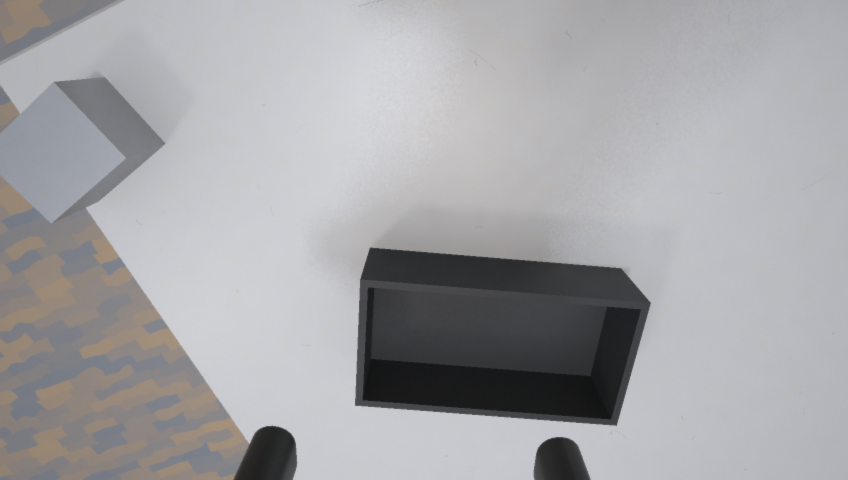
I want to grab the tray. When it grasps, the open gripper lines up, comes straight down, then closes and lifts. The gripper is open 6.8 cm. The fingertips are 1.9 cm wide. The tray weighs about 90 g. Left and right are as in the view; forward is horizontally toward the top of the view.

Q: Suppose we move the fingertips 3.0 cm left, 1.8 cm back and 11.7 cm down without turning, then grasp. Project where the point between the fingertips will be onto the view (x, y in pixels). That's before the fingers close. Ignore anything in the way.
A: [364, 309]

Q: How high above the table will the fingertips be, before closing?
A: 3.6 cm

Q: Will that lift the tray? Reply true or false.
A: true
